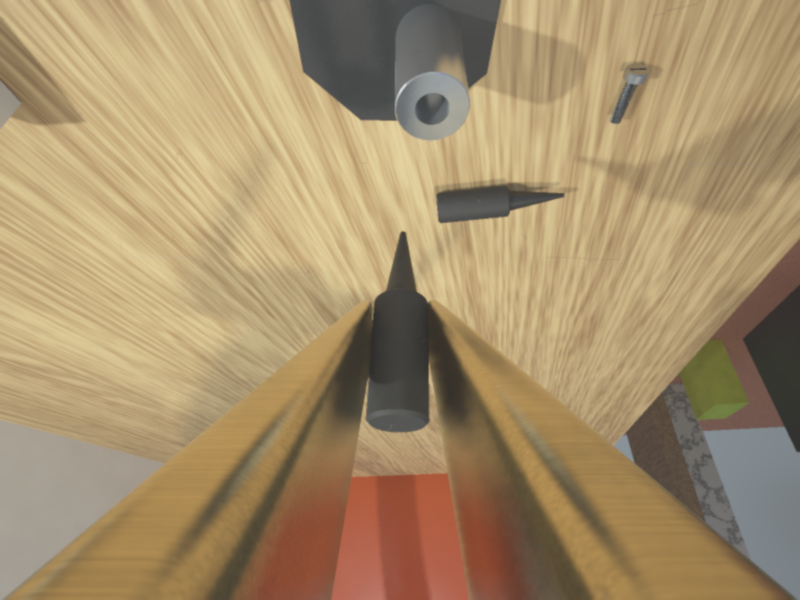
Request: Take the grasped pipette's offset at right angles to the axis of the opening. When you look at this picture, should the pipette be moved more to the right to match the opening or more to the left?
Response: right

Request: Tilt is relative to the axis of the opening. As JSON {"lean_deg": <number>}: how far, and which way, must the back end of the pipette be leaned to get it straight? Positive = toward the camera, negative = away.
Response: {"lean_deg": -3}

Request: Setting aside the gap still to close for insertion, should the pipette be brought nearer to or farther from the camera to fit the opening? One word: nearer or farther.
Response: nearer

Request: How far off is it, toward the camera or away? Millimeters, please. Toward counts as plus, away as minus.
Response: -27.4 mm

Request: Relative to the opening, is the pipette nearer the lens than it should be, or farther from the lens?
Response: Farther
